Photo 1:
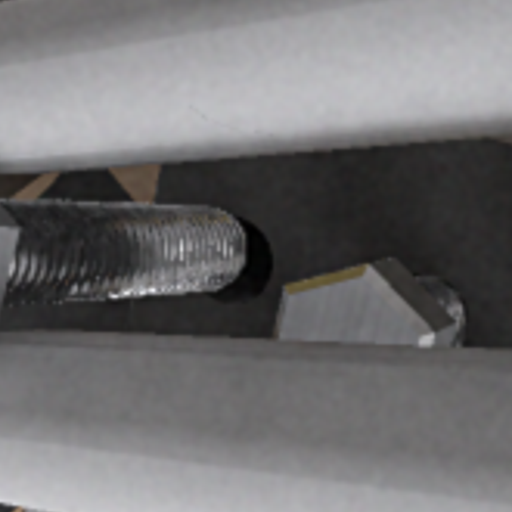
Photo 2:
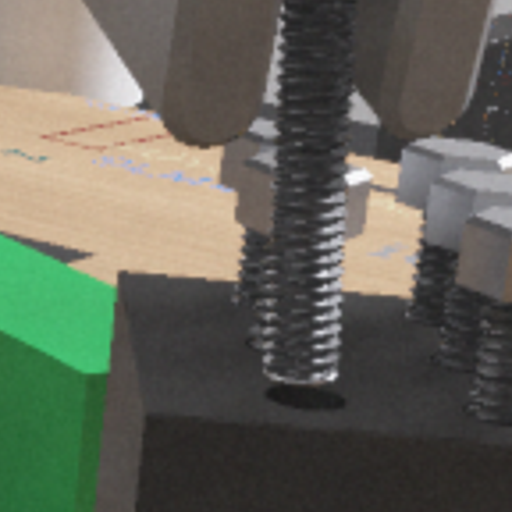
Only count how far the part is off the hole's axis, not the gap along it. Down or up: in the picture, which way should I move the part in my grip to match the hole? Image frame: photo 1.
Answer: down
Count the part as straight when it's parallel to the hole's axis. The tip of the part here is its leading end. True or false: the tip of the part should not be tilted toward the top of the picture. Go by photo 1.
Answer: False
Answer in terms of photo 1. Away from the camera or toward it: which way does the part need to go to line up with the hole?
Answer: toward
